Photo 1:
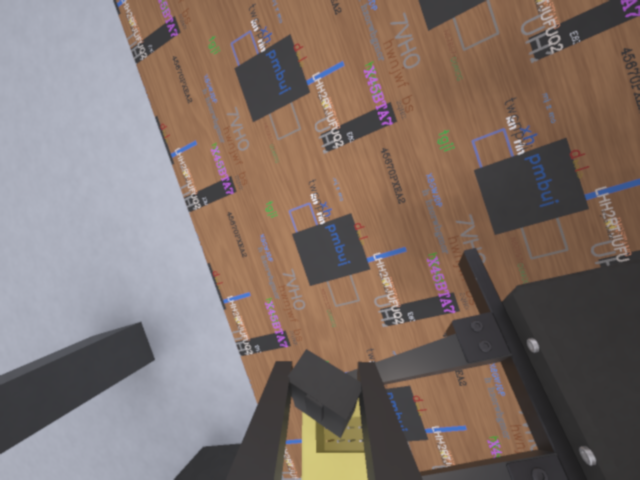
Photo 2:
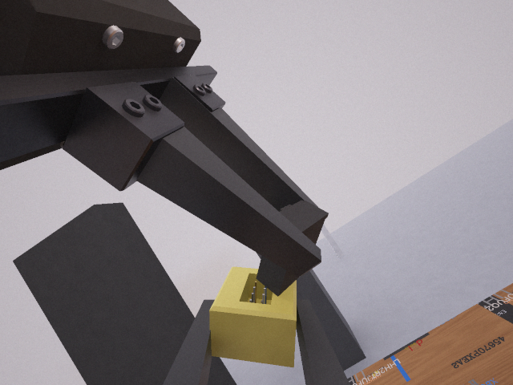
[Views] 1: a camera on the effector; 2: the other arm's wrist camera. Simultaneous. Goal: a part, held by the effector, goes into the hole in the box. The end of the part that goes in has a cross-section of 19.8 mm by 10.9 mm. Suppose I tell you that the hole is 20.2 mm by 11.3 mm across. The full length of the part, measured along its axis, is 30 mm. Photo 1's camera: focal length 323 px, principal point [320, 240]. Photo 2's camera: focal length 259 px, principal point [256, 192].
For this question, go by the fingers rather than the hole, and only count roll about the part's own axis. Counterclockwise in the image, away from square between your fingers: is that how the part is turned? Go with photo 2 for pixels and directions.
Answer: No
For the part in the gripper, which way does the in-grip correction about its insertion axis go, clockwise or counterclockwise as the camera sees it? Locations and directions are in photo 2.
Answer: counterclockwise
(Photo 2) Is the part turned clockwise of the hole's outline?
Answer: Yes.
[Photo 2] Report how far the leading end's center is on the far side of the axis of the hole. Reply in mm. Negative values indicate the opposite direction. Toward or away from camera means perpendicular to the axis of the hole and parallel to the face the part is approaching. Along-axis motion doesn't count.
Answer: +4.8
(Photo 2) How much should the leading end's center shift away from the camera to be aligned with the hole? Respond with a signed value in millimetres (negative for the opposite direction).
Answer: -4.8
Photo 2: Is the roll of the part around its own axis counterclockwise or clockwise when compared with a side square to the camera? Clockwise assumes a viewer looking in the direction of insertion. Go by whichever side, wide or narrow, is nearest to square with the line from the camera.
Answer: Clockwise
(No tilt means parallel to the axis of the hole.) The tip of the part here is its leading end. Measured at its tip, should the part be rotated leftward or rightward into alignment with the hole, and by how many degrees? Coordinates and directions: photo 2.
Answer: Rightward, 11°
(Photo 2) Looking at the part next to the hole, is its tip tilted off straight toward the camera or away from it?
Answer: Its tip is tilted off away from the camera.
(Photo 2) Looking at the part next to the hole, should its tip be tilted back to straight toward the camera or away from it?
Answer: Its tip should be tilted back toward the camera.
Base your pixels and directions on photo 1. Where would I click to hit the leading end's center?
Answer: [324, 408]
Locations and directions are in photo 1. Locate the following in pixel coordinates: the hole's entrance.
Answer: [342, 434]
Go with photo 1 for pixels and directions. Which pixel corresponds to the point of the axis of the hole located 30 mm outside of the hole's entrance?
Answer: [318, 437]
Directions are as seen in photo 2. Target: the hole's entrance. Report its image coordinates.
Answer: [258, 287]
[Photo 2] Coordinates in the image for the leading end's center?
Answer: [281, 275]
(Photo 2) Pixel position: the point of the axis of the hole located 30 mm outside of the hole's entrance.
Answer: [260, 213]
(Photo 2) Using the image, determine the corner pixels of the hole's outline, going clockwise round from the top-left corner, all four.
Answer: [249, 273], [275, 275], [270, 304], [239, 301]
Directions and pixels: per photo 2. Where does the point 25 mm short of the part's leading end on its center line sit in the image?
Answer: [297, 225]
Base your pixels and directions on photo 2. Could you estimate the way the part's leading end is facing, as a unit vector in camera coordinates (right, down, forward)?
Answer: [-0.18, 0.86, 0.48]
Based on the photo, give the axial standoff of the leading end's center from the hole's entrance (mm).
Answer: 2.9 mm
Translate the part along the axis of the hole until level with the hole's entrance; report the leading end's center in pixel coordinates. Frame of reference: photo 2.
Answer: [281, 281]
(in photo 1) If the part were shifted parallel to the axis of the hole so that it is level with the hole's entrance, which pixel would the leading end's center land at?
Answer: [326, 408]
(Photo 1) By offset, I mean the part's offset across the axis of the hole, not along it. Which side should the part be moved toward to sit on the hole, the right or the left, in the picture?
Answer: right
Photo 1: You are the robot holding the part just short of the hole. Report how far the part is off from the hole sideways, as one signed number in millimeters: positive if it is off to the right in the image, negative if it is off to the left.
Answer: -5.7 mm
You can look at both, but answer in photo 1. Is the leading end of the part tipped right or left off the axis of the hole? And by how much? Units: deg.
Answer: Left, 15°
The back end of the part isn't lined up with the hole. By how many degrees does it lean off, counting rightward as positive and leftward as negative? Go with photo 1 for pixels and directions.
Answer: +15°
